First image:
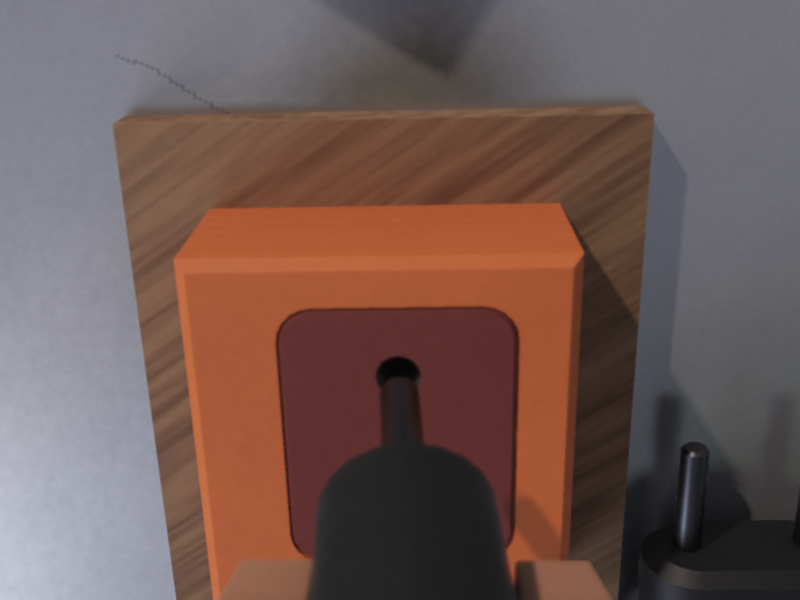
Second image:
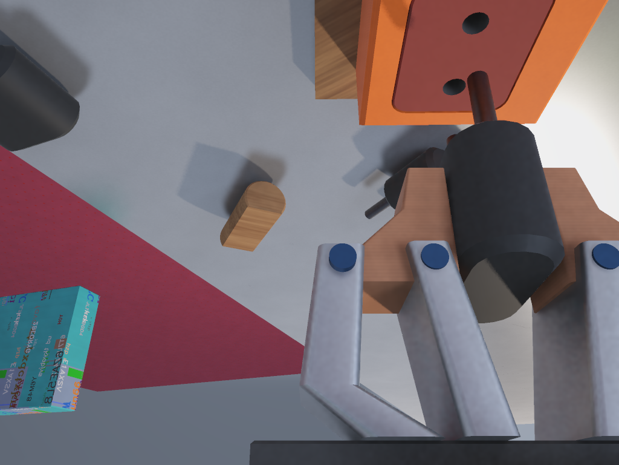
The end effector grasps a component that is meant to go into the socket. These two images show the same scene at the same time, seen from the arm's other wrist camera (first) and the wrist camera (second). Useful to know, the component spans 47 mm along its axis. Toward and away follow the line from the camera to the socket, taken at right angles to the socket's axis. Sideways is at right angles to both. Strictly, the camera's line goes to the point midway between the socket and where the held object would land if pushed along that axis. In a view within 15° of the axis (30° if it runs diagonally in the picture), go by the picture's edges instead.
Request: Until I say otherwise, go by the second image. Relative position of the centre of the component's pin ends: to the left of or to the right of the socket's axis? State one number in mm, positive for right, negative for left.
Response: -2.1

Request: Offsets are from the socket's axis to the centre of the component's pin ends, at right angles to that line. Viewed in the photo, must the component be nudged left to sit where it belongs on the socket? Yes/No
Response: No

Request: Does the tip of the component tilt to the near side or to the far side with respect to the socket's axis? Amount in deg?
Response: Far side, 5 degrees

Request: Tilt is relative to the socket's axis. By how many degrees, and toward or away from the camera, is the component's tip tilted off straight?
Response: 5 degrees, away from the camera.

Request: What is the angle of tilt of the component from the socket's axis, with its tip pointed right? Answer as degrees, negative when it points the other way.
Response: +1

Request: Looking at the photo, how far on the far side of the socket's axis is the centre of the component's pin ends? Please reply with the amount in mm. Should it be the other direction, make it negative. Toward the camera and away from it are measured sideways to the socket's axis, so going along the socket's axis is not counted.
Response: +4.1

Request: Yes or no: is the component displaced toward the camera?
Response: No
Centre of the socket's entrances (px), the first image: (399, 442)
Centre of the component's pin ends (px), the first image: (399, 461)
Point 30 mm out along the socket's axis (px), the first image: (394, 595)
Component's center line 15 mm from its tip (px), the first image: (405, 548)
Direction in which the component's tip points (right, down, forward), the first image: [-0.04, -0.44, 0.90]
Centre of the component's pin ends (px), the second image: (465, 110)
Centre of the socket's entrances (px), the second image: (464, 57)
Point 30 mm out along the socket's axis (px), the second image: (485, 160)
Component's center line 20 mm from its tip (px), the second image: (476, 177)
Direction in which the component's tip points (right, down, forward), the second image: [0.06, -0.84, 0.54]
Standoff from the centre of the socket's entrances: 12.1 mm
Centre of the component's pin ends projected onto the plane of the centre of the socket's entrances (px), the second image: (457, 72)
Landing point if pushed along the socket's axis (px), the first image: (401, 410)

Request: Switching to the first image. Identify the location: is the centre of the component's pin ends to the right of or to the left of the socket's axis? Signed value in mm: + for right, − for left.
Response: +0.1

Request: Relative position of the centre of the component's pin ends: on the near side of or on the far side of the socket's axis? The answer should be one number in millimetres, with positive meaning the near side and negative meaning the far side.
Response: +4.6
